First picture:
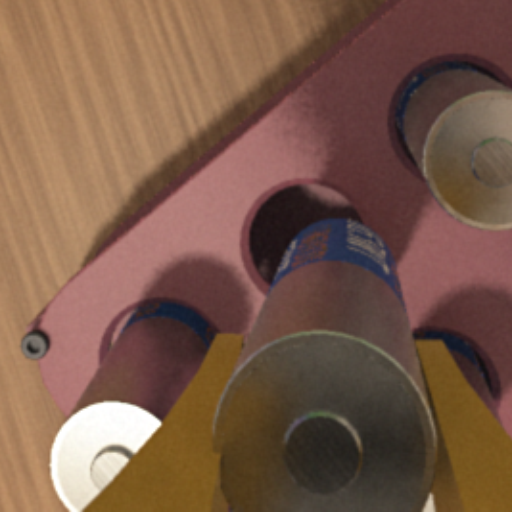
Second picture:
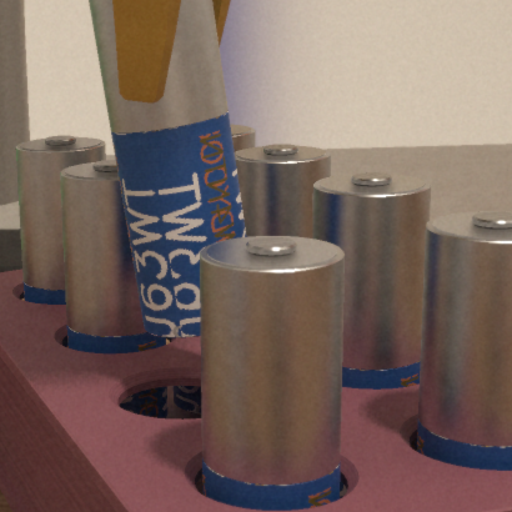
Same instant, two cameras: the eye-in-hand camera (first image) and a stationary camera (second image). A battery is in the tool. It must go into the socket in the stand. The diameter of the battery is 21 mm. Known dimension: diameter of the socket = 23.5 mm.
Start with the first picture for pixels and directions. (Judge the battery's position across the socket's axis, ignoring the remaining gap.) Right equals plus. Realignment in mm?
-6.2 mm
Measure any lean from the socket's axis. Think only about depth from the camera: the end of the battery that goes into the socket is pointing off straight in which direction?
Away from the camera
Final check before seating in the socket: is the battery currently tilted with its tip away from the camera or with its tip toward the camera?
It is tilted with its tip 8° away from the camera.
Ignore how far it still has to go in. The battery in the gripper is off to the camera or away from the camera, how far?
Away from the camera, 1.6 mm.
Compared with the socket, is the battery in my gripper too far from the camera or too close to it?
It's too far from the camera.
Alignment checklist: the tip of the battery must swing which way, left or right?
left
